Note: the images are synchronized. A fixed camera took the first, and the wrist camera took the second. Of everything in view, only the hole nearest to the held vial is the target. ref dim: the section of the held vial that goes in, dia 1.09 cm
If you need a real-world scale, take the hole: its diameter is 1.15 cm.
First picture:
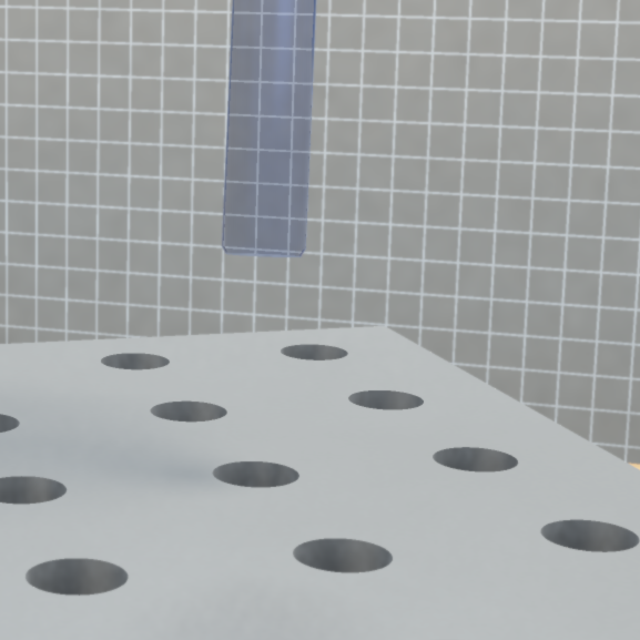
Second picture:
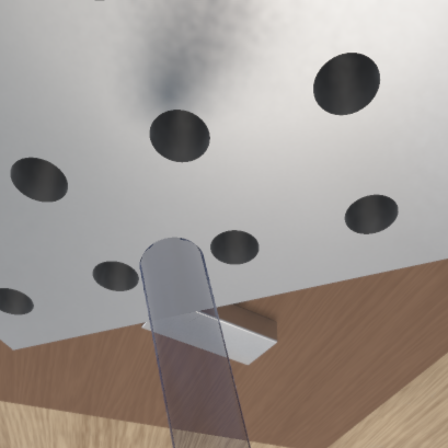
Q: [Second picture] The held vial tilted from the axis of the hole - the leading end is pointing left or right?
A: Left
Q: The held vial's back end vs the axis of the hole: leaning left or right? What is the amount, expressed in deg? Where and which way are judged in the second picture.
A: 13 degrees right
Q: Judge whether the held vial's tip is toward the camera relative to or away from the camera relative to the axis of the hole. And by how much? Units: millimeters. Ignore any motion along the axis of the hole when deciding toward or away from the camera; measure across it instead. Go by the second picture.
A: 0.2 mm away
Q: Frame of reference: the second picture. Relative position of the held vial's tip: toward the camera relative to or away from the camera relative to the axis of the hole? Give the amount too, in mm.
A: 0.2 mm away
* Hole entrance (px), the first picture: x=255, y=474
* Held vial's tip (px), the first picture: x=263, y=255
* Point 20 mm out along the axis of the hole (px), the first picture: x=259, y=327
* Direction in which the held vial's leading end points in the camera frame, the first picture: [-0.05, 1.00, -0.02]
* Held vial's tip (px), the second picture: x=171, y=258
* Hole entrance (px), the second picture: x=179, y=137
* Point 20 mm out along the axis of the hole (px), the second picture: x=174, y=215
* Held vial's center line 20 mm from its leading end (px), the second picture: x=192, y=357
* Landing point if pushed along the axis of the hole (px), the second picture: x=179, y=138
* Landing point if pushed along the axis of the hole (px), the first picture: x=257, y=474
